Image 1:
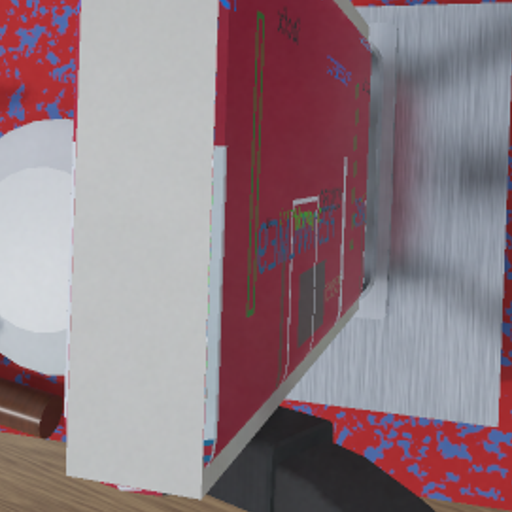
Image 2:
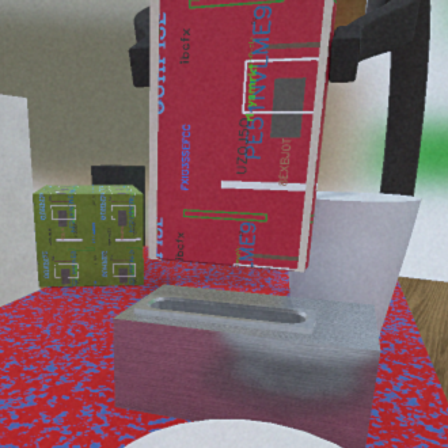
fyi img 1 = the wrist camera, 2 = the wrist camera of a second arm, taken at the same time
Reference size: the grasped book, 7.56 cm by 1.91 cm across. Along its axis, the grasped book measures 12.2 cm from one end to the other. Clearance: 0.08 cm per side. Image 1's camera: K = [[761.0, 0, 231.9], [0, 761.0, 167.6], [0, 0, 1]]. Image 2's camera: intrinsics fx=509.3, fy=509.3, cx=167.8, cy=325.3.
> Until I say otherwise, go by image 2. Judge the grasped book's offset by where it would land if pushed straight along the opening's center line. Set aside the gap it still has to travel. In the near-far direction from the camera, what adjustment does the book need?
Move it nearer the camera.
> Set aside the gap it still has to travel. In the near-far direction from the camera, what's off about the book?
It's too far from the camera.
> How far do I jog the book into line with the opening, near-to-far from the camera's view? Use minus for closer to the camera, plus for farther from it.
-1.9 mm
